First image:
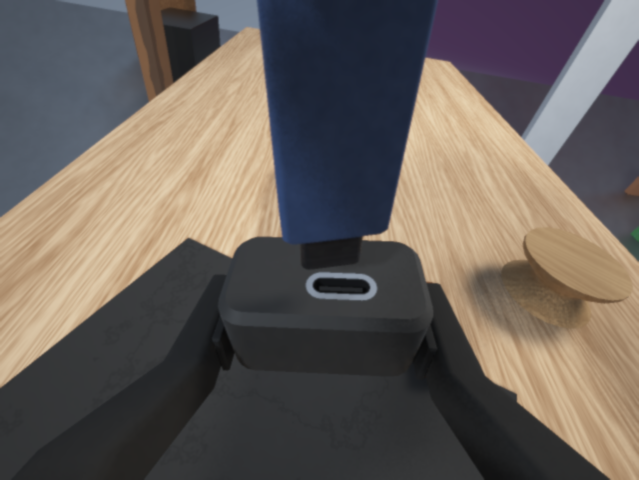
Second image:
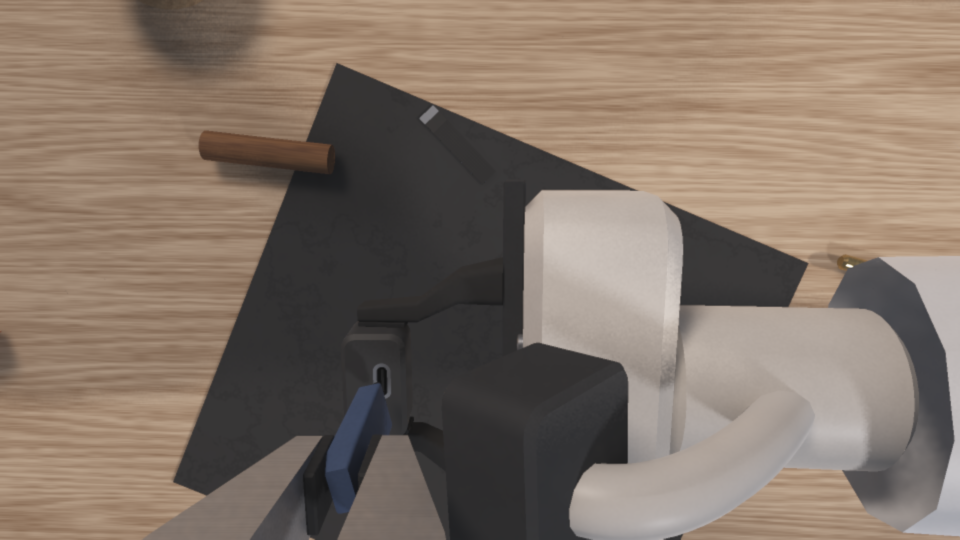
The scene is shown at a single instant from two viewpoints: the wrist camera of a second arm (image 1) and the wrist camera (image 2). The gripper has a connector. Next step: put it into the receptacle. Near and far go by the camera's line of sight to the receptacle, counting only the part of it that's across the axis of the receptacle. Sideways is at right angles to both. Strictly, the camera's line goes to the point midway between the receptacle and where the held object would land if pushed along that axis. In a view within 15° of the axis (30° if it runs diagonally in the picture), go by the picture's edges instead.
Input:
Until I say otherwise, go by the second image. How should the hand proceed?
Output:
Roll the connector 13° clockwise, as seen from its tail end. Move the connector 1.0 mm left and 1.6 mm closer to the camera. Then guide it straight in.
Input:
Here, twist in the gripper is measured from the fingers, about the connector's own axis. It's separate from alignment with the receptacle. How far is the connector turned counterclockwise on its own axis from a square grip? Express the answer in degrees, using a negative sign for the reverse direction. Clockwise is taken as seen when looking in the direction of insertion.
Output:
+13
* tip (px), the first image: [330, 261]
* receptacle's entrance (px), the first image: [341, 286]
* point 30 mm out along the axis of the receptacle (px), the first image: [361, 69]
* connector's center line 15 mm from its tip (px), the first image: [335, 166]
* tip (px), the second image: [379, 395]
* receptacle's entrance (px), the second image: [382, 381]
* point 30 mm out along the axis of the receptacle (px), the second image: [361, 430]
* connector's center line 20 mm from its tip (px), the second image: [366, 429]
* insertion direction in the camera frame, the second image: [-0.01, -0.20, 0.98]
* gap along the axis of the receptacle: 5.8 mm
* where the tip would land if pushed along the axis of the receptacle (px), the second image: [383, 387]
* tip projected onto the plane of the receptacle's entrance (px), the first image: [329, 286]
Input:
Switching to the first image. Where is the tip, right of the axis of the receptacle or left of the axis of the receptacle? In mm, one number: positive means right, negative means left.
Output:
-1.8
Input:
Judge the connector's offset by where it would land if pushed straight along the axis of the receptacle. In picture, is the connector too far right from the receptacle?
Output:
No
